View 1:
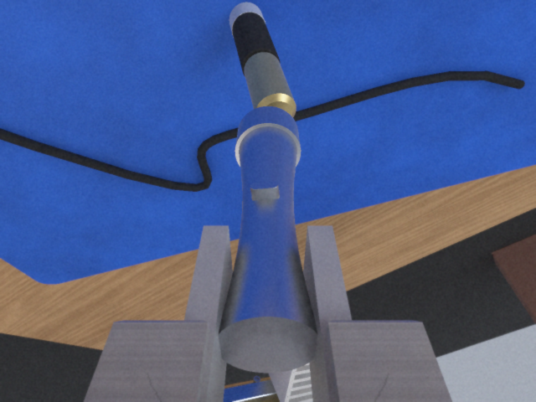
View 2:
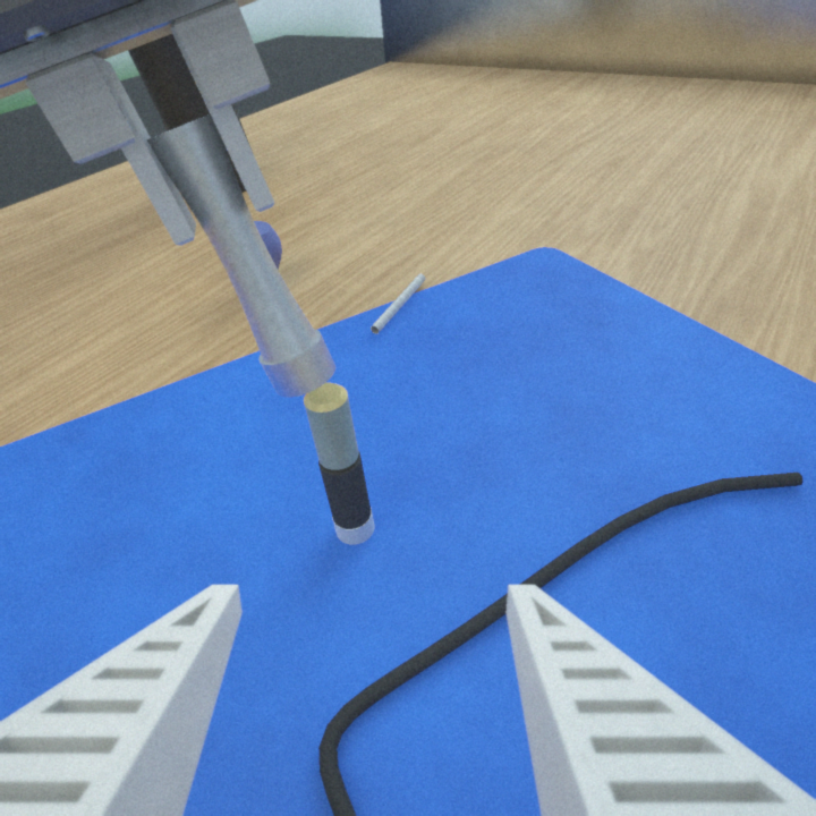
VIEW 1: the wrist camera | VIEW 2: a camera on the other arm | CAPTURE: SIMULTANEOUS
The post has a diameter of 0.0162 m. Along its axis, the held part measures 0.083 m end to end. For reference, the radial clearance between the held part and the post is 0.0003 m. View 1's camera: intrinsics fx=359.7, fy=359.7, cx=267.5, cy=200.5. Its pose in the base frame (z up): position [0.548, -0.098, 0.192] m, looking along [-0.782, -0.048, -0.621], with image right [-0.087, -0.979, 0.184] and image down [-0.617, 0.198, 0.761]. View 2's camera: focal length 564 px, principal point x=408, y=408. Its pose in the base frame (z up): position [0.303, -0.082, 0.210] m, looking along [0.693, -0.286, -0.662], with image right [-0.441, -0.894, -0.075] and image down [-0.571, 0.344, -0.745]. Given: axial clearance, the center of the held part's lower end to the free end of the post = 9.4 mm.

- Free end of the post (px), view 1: x=276, y=114
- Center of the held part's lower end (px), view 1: x=268, y=134
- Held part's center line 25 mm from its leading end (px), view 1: x=268, y=172
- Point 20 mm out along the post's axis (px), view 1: x=288, y=149
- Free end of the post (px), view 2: x=324, y=393
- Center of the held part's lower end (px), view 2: x=306, y=378
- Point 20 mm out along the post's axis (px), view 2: x=314, y=348
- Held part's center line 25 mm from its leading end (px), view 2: x=274, y=315
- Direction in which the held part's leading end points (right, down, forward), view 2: [0.32, 0.79, 0.53]
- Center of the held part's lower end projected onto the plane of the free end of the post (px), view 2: x=311, y=399
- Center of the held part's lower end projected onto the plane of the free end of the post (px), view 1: x=263, y=118
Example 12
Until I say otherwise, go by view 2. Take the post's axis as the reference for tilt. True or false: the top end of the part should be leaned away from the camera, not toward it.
False
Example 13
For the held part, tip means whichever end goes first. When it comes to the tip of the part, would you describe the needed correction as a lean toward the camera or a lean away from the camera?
Away
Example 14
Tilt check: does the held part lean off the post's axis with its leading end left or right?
Right
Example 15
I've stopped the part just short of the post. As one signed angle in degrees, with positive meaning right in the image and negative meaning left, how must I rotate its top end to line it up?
11.6°
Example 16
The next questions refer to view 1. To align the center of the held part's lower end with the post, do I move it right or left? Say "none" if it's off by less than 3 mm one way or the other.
Right
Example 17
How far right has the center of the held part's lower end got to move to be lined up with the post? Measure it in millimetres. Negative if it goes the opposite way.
+5.3
